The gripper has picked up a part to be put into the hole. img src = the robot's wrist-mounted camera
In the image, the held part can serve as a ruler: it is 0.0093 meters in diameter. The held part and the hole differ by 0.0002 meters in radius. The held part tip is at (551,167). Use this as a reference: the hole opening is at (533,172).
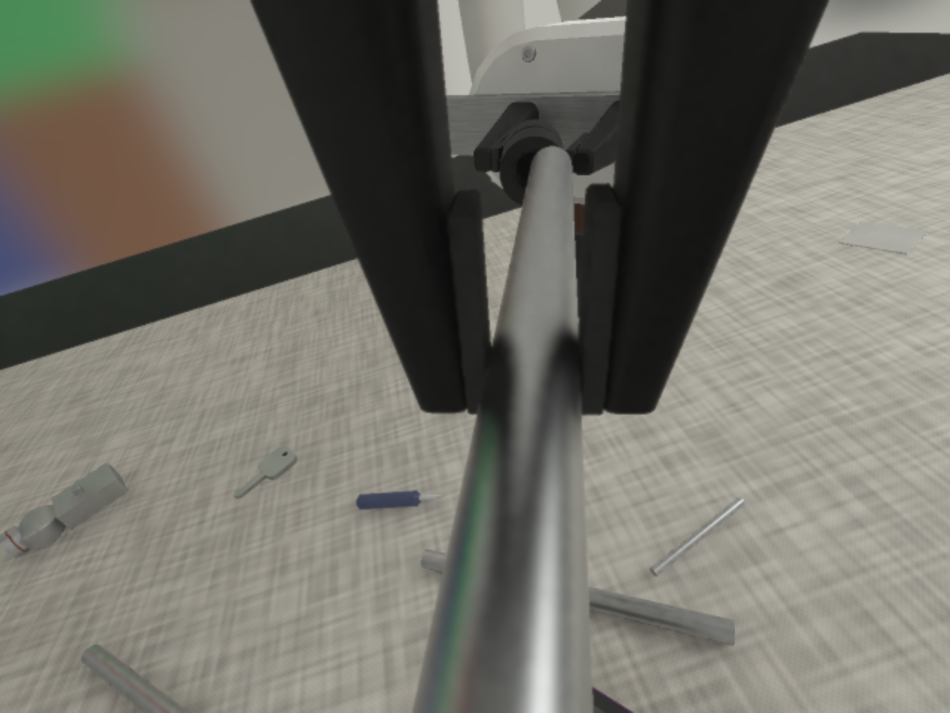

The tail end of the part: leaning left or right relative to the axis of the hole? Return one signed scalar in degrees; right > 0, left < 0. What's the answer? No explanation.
-3
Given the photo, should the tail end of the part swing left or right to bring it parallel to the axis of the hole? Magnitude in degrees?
3 degrees right
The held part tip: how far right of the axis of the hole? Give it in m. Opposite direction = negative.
0.0038
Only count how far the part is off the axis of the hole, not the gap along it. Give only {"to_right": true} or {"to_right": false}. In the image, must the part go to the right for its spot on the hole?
{"to_right": false}
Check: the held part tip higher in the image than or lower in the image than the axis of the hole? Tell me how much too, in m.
0.0040 m higher
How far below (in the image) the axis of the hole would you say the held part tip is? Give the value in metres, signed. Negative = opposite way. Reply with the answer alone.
-0.0040
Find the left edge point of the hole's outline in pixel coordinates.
(514,172)
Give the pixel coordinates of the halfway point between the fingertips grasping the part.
(534,398)
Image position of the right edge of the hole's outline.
(552,173)
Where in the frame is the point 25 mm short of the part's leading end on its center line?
(548,202)
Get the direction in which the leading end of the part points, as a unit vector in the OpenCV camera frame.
[0.15, -0.57, 0.81]
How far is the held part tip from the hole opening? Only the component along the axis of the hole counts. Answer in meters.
Unclear when looking along the axis: about 0.0020 to 0.0170 m. A side view would settle it.
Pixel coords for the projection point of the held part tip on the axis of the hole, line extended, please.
(533,185)
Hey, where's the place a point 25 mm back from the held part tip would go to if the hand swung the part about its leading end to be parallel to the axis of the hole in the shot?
(555,202)
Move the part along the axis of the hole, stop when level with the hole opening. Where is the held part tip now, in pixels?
(549,156)
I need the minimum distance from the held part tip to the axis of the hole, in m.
0.0055
